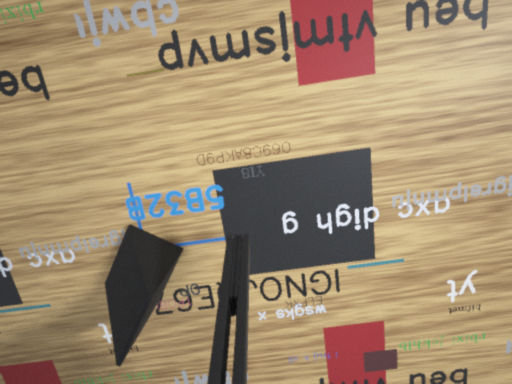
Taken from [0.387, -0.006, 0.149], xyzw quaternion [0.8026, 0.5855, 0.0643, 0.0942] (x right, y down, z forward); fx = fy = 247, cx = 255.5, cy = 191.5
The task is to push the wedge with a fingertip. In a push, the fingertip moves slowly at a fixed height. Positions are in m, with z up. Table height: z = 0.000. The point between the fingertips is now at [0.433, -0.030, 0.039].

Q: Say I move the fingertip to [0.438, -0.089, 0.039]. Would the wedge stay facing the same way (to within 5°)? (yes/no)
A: no
